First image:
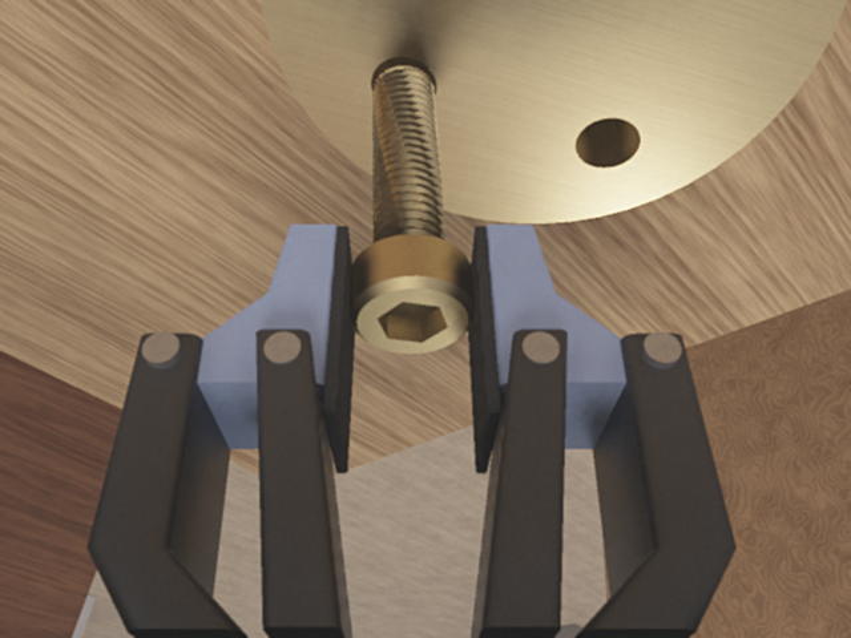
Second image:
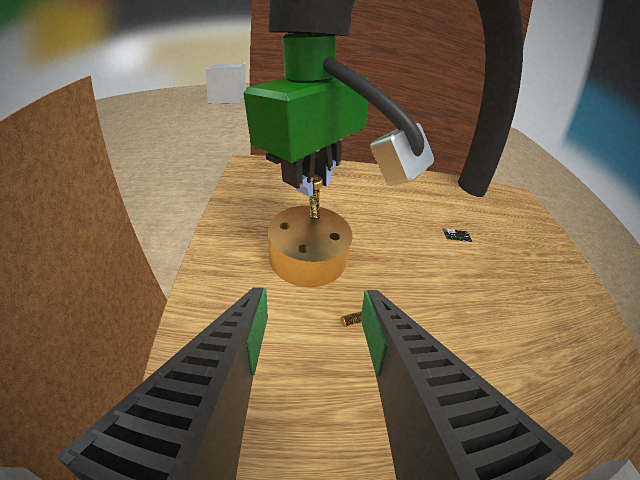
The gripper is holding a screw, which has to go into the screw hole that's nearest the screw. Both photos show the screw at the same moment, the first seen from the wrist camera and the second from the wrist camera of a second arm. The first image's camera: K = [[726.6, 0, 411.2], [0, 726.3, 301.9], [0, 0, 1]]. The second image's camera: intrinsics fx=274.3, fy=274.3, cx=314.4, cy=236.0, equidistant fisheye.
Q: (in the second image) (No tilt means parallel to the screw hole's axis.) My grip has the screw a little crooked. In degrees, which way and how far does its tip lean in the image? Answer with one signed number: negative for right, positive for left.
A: -6°
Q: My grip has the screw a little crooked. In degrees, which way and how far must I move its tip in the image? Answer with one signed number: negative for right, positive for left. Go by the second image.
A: 6°
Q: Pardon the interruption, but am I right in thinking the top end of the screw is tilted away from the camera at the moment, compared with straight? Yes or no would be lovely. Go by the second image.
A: No
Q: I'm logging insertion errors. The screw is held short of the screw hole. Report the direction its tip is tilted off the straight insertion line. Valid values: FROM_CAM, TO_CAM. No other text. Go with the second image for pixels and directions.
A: FROM_CAM
